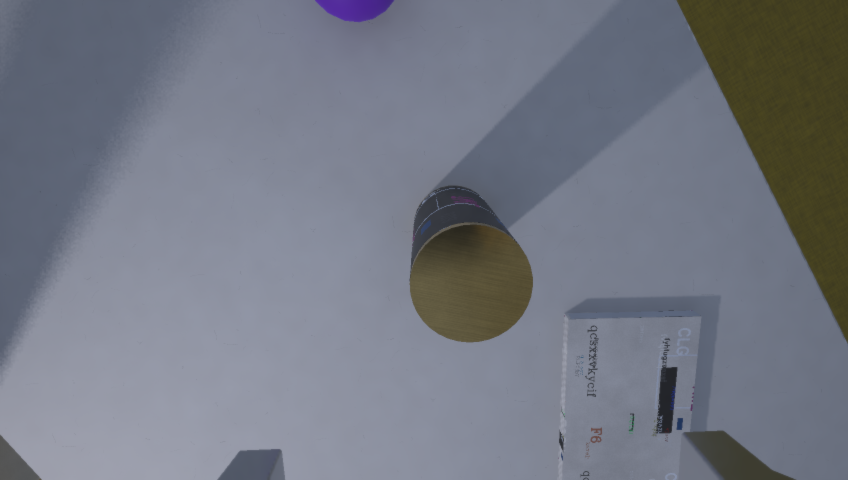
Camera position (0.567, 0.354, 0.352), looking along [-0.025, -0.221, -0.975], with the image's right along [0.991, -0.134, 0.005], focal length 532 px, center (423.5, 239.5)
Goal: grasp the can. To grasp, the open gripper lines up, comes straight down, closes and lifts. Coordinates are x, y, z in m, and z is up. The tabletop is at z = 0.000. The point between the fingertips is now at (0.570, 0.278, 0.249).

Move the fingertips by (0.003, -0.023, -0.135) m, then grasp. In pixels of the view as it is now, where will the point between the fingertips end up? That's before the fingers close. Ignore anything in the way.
(462, 328)

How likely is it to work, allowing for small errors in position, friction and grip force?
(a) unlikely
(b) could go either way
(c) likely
a

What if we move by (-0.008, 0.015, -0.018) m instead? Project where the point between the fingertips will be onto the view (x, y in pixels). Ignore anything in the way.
(435, 373)

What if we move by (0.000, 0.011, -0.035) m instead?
(463, 354)

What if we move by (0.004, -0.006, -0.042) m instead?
(481, 396)
